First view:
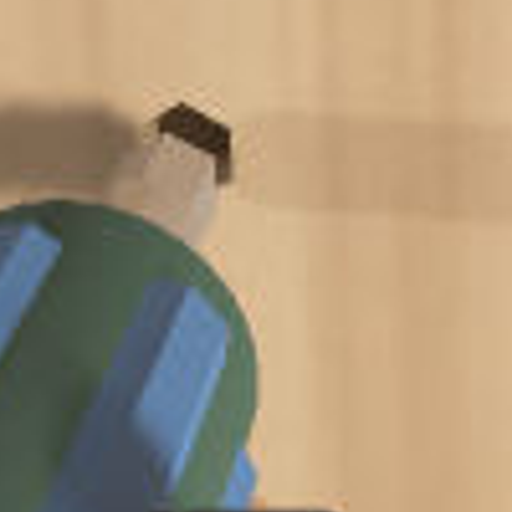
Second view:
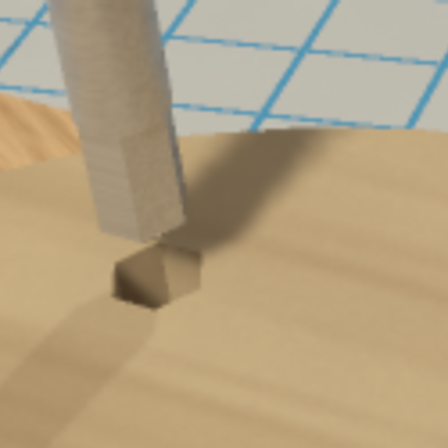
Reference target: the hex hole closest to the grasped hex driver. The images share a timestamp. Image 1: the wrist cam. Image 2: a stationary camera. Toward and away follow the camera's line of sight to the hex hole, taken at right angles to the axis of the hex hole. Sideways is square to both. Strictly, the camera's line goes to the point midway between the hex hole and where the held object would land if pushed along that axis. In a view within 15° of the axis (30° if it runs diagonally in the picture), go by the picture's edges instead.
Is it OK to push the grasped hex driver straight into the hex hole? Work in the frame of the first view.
Yes. It's lined up and straight, so slide it straight in.
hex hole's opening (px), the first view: (184, 153)
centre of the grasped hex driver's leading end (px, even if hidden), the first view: (171, 180)
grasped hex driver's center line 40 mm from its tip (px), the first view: (51, 417)
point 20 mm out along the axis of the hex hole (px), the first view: (135, 252)
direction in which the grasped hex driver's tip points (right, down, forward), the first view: [0.00, -0.35, 0.94]
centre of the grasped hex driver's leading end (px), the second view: (144, 216)
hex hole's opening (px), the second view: (157, 275)
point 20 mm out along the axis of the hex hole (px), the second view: (111, 56)
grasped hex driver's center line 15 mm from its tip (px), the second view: (110, 47)
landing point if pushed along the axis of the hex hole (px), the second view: (156, 275)
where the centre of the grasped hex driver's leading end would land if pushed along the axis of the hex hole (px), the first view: (184, 154)
